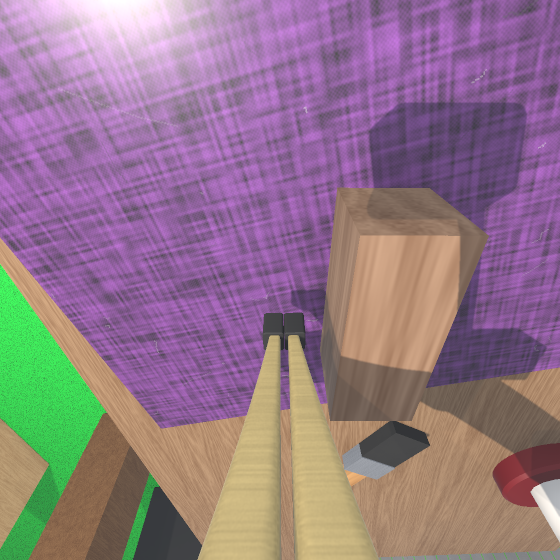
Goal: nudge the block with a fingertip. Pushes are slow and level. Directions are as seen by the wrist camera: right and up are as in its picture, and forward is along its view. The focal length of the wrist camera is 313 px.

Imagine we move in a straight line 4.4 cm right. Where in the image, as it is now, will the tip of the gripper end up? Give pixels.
[369, 320]

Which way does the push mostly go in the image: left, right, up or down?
right

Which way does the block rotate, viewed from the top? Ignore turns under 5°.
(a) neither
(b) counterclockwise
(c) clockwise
a
